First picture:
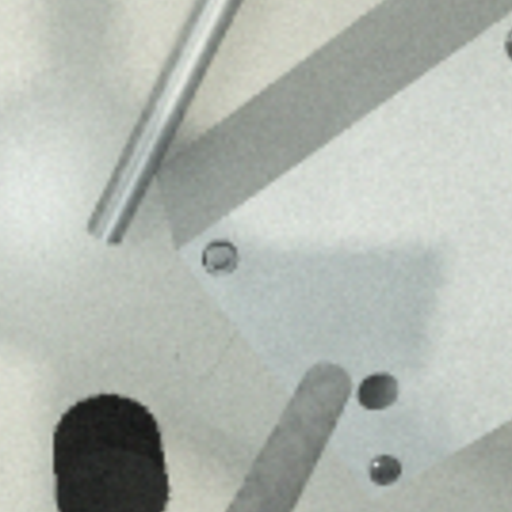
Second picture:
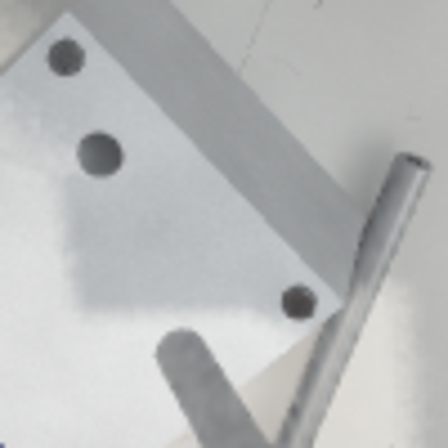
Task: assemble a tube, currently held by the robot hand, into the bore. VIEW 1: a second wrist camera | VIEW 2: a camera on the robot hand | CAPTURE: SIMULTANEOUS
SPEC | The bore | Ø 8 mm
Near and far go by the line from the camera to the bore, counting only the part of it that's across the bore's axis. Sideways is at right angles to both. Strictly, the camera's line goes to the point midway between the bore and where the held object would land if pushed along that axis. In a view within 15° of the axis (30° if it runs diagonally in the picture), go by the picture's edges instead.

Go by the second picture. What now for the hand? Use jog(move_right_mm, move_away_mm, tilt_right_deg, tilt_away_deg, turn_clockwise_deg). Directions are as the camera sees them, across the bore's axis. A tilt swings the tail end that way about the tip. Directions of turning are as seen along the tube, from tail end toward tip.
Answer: jog(-26.9, -5.3, -20, 16, 0)

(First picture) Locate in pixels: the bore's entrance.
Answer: (378, 391)

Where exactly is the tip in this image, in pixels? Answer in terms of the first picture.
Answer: (327, 384)

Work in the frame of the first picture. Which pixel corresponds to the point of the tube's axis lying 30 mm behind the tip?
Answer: (275, 482)

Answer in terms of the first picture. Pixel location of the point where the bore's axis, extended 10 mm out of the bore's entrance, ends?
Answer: (391, 418)

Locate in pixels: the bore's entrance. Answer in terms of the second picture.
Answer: (99, 155)

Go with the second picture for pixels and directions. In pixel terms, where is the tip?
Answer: (180, 352)

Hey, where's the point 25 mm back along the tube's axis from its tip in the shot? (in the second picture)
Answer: (224, 427)

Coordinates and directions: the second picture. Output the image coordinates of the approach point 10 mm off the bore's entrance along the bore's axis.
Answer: (83, 175)

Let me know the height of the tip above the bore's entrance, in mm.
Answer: 33.3 mm

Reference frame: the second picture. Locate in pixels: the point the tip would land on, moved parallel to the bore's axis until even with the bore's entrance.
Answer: (220, 262)

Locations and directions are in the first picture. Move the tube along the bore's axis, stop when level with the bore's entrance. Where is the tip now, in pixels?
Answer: (289, 294)

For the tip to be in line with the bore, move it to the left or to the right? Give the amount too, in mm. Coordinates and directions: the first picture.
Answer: right, 7.1 mm

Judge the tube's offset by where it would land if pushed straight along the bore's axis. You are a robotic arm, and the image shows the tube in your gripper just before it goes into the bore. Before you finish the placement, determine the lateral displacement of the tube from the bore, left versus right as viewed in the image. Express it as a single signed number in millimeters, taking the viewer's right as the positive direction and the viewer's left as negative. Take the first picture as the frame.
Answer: -7.1 mm
